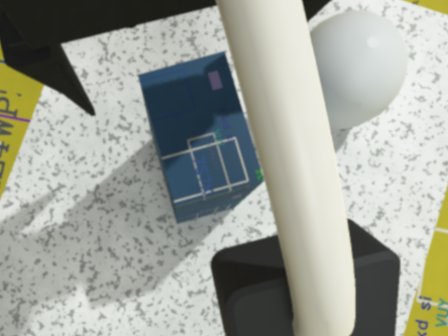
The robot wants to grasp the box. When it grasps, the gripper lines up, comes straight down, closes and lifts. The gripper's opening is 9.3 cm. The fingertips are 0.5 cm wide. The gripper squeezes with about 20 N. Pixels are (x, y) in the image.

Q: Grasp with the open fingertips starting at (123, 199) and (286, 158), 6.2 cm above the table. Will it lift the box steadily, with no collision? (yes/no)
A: yes
